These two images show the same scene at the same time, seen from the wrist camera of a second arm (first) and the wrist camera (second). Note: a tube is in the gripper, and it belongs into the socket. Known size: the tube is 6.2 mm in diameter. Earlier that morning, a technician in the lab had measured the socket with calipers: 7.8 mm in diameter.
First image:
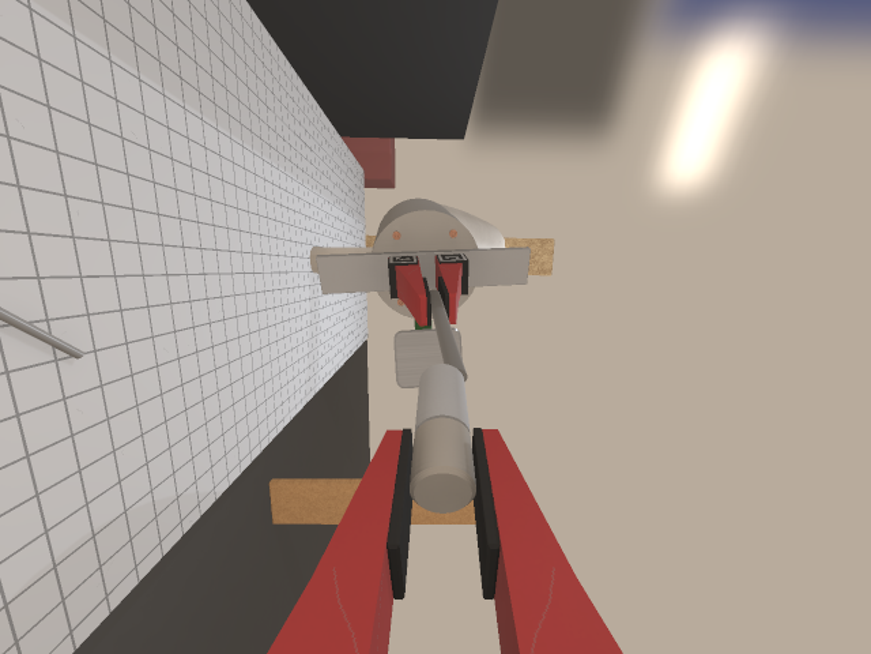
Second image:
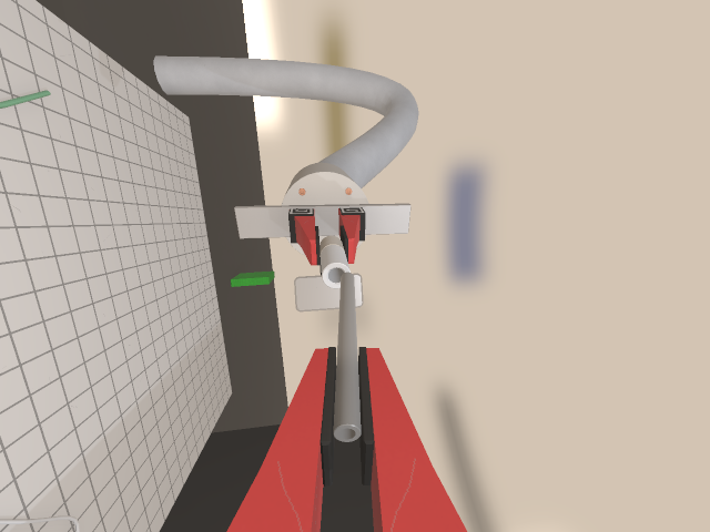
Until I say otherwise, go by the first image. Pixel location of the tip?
[457, 377]

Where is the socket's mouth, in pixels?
[441, 382]

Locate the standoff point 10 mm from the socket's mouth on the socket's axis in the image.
[441, 365]

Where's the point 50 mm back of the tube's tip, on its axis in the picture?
[439, 314]

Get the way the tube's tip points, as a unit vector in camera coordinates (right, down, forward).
[0.11, 0.46, -0.88]

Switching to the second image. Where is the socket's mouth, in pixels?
[336, 276]

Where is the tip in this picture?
[347, 278]

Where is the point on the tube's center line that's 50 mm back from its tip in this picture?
[347, 354]

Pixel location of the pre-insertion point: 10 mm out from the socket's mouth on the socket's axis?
[338, 286]

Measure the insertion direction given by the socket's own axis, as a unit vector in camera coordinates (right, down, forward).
[-0.14, -0.45, 0.88]

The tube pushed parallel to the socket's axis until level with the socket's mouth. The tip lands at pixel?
[346, 275]

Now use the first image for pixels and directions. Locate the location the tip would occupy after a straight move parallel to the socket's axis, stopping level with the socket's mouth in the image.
[457, 382]

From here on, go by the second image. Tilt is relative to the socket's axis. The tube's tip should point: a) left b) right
a

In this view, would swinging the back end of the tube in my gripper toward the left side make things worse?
Yes
